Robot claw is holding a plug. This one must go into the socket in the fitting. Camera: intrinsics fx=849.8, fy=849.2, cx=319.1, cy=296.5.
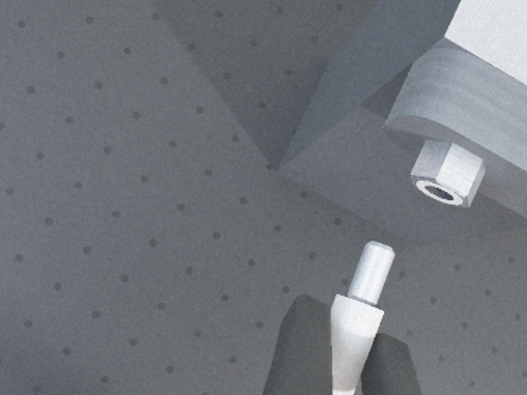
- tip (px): (381, 245)
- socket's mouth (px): (439, 192)
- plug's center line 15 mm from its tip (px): (352, 324)
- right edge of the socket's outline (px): (453, 199)
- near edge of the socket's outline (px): (441, 188)
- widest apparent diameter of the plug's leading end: 22 px
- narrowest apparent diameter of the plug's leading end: 2 px
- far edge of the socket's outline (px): (437, 196)
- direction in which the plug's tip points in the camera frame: [0.35, -0.94, 0.03]
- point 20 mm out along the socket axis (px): (393, 292)
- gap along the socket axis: 13.3 mm
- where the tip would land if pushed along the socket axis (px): (412, 178)
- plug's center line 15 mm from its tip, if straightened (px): (346, 321)
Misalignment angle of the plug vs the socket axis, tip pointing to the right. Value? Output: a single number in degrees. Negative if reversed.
-4.2
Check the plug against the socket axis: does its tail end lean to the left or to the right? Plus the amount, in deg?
4.2° right
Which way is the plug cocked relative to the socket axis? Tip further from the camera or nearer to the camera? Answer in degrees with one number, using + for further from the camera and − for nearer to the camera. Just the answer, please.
-4.9
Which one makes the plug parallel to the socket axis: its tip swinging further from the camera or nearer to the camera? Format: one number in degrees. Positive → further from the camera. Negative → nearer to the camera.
4.9
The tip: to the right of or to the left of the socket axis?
left
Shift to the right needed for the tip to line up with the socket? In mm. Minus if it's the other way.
5.4
